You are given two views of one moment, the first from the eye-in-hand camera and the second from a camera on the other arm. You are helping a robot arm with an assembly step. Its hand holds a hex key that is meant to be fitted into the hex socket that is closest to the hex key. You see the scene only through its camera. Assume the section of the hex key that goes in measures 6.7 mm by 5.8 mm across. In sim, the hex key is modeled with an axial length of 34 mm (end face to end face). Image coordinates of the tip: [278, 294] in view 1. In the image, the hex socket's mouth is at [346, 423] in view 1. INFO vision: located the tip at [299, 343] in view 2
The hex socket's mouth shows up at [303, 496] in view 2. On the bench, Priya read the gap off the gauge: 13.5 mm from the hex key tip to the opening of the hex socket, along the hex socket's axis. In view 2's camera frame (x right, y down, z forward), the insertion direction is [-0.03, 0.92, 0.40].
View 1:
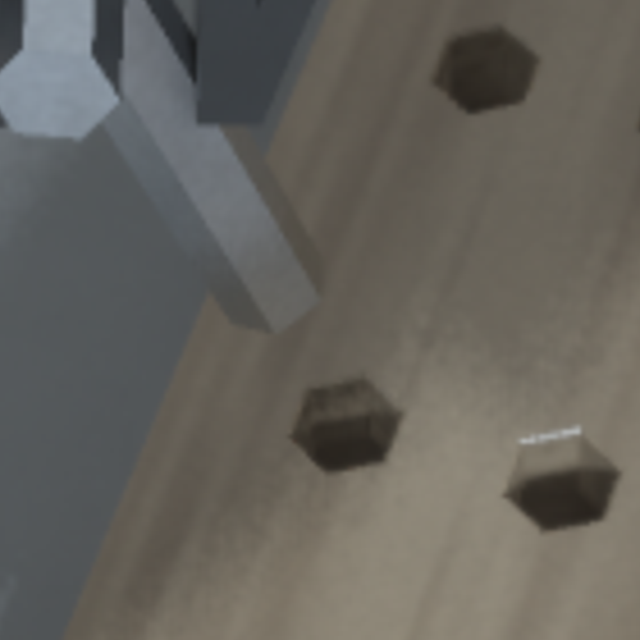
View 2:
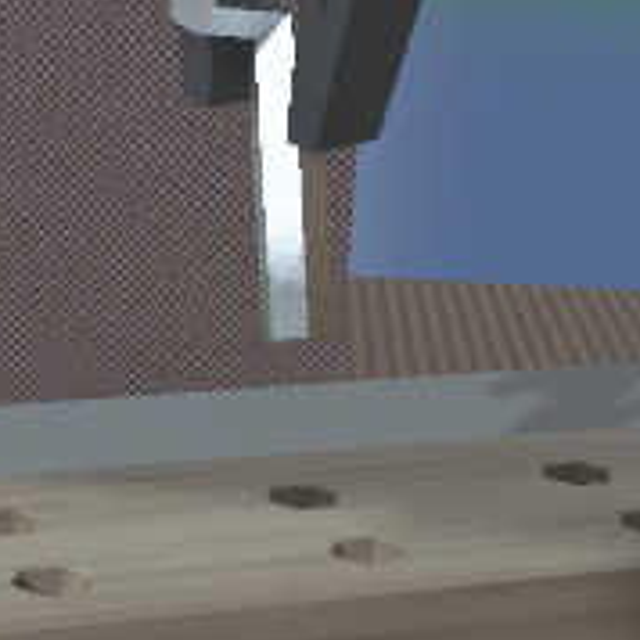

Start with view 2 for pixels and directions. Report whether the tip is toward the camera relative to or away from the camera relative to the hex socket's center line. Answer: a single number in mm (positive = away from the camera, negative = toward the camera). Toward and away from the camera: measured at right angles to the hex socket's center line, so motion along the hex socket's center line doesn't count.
3.2
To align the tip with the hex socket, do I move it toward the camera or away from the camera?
toward
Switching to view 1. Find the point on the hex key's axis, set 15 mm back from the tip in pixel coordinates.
[180, 133]
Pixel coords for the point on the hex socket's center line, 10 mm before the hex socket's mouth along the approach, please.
[336, 341]
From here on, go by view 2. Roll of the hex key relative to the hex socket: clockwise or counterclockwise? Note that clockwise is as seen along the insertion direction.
counterclockwise
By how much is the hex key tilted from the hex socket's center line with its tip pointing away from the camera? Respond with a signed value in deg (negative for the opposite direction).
-16.4
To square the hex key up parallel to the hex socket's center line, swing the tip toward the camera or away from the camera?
away
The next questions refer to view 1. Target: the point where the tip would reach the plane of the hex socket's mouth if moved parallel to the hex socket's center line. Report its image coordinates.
[296, 408]
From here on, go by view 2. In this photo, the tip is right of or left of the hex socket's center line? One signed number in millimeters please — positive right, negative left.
-1.4
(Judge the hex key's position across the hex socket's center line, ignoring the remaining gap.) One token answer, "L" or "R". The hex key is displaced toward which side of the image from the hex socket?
L
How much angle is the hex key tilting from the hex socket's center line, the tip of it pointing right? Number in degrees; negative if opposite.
7.1
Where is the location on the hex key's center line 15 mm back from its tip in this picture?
[289, 176]
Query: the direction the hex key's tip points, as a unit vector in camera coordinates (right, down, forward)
[0.06, 0.99, 0.11]
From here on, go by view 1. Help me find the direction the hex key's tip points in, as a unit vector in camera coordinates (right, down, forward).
[0.42, 0.44, 0.79]
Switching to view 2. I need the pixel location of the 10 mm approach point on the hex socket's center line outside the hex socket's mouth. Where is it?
[310, 391]
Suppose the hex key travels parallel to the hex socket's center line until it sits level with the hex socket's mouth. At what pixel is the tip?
[289, 484]
